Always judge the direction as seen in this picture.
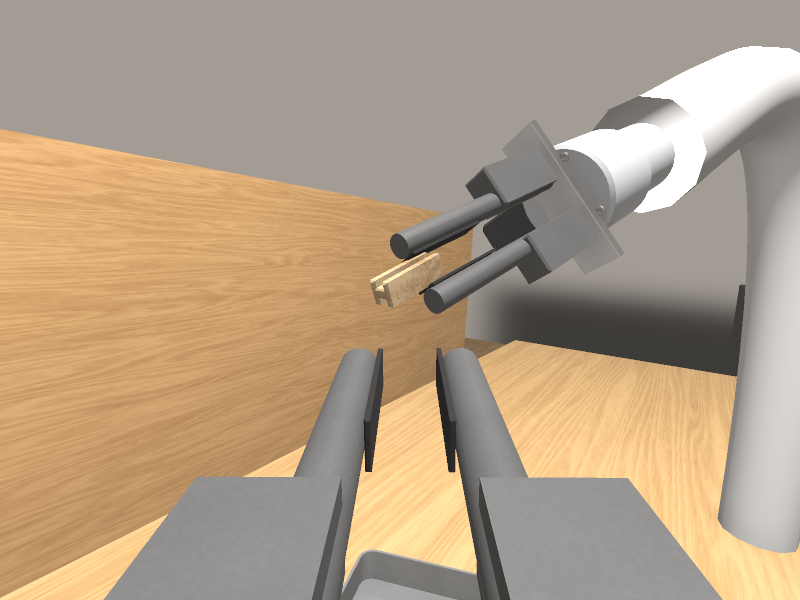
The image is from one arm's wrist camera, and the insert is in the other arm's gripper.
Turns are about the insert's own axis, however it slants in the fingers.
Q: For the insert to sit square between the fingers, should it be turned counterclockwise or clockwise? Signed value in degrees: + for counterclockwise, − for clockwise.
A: 31
